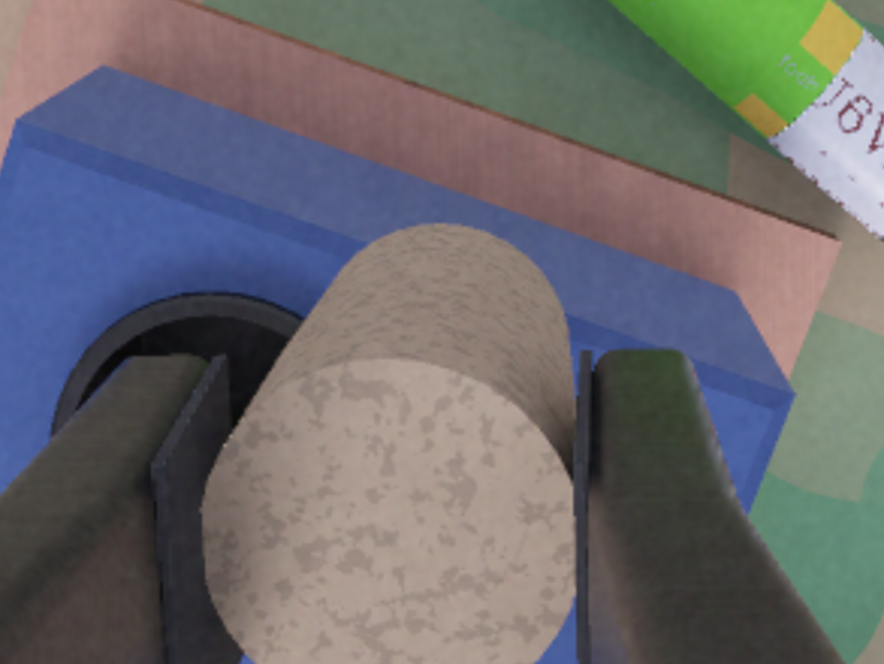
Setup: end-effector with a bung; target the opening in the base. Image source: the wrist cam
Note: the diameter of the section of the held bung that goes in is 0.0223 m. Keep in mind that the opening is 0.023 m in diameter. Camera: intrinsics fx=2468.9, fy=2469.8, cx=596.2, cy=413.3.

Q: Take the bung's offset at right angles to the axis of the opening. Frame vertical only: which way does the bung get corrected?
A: Toward the bottom
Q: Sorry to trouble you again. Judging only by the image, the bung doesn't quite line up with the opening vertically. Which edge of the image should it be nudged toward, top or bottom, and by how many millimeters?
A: Bottom, 9.2 mm
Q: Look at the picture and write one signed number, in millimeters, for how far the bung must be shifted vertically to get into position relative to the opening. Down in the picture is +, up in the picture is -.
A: +9.2 mm
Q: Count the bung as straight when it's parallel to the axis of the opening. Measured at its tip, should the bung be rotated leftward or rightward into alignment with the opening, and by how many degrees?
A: Leftward, 3.4°
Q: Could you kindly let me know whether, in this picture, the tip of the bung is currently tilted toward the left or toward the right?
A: The tip is tilted toward the right.
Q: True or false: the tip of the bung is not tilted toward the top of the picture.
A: False
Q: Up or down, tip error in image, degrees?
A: Up 3.9°
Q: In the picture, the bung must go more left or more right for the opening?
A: More left
